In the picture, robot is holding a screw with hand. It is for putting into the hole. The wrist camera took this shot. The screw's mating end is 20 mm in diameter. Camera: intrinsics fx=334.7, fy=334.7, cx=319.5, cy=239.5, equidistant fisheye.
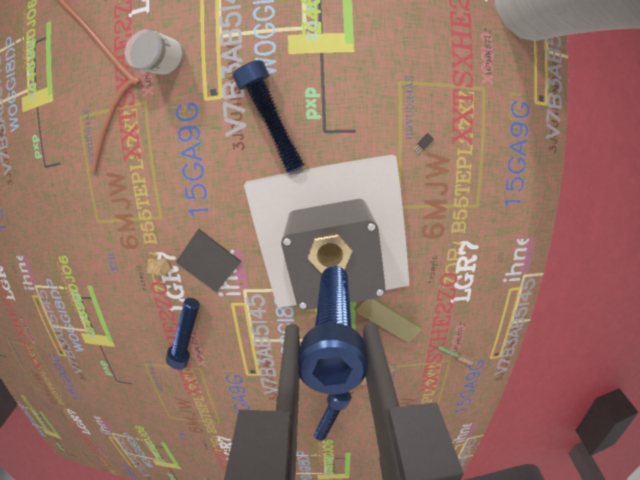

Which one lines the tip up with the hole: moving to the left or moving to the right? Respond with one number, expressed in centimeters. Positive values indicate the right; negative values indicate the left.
-0.18
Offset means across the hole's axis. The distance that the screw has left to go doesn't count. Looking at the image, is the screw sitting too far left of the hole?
No
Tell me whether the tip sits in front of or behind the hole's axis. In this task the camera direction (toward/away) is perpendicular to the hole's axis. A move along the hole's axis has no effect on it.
Behind
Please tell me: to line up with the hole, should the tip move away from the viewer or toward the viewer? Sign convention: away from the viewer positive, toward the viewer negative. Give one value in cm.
-0.57
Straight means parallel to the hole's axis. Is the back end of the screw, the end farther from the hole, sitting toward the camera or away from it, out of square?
Toward the camera
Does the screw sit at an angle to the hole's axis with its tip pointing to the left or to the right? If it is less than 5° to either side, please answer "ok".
ok
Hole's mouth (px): x=330, y=255
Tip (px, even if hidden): x=334, y=277
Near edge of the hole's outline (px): x=328, y=243
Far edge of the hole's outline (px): x=331, y=267
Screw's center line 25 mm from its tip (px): x=334, y=292
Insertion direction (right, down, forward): [-0.01, -0.38, 0.93]
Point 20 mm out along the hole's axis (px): x=330, y=266
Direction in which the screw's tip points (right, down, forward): [0.05, -0.28, 0.96]
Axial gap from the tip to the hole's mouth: 2.62 cm
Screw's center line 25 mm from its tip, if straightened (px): x=336, y=296
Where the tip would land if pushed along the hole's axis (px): x=332, y=261
